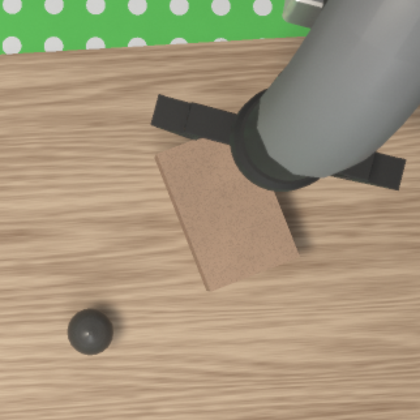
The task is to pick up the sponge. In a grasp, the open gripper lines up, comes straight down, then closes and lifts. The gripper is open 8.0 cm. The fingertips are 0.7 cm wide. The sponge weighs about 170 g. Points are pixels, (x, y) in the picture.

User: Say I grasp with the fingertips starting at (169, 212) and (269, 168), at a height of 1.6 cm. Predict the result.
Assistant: It's held firmly, and lifts cleanly.
